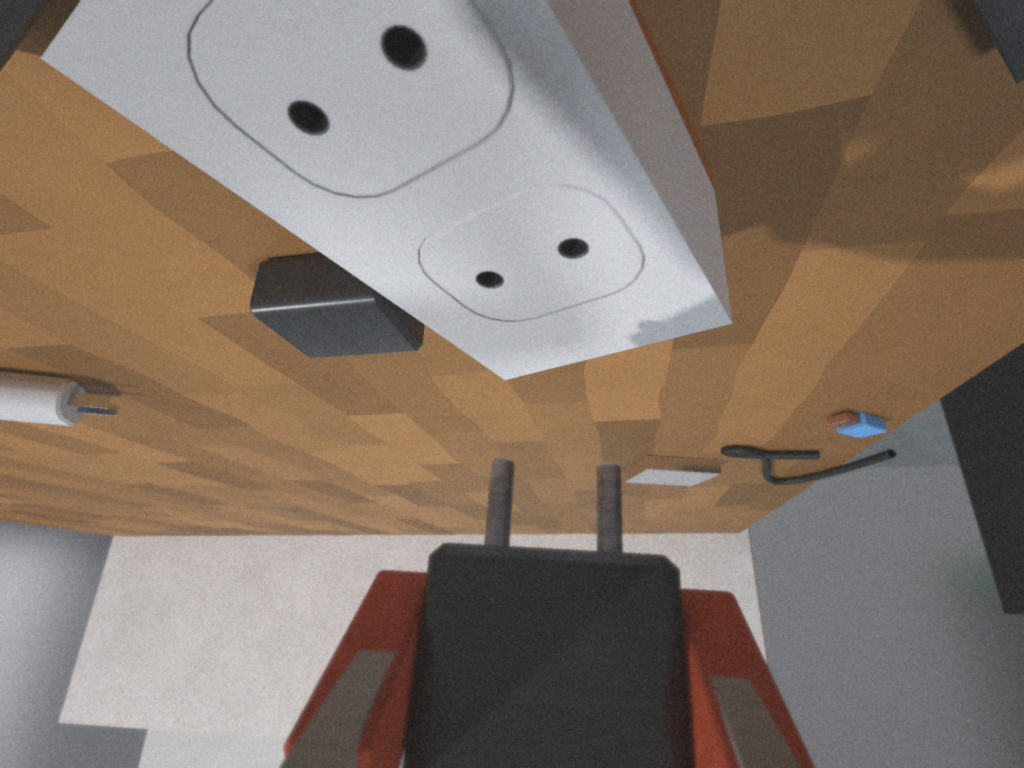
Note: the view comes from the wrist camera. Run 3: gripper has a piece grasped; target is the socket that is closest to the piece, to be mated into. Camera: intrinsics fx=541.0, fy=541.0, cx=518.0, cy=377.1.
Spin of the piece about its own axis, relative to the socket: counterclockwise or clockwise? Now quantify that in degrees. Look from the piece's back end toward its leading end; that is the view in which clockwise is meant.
Clockwise, 31°

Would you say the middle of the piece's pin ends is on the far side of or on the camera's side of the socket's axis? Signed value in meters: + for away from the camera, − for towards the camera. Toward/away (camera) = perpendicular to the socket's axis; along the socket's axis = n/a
0.0113

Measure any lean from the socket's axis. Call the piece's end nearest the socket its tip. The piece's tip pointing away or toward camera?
toward

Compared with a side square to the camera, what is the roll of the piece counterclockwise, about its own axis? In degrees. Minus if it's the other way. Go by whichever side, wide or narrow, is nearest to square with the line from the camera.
0
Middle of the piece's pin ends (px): (555, 462)
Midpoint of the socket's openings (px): (529, 265)
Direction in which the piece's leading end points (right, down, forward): [0.06, -0.91, 0.41]
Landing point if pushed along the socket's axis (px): (561, 300)
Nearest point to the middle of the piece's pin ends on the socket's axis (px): (517, 438)
